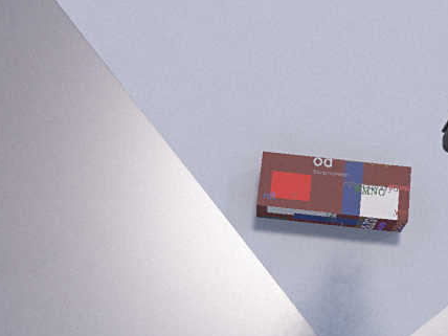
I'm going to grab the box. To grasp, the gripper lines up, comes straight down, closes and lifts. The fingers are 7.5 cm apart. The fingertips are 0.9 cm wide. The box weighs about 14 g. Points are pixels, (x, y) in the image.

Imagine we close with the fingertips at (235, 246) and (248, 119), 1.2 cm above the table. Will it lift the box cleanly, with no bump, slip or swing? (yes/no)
no
